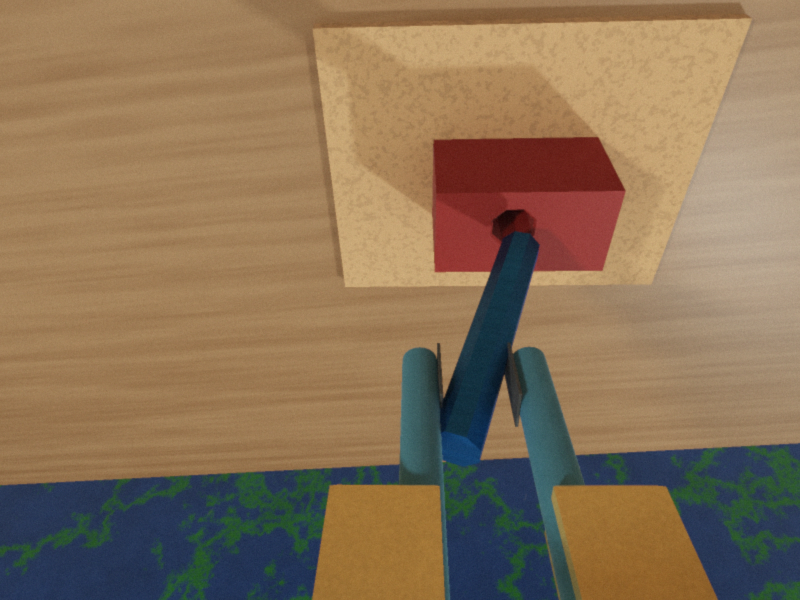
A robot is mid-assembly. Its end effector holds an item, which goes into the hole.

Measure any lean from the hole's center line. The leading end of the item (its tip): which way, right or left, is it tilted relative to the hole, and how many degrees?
Right, 18°
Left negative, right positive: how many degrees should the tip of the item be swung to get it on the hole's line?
-18°
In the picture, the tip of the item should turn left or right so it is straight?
left
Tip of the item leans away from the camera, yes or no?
Yes
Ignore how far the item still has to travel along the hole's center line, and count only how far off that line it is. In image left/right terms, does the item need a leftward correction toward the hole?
Yes
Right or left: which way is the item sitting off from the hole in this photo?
right
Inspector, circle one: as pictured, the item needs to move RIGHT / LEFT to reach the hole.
Left
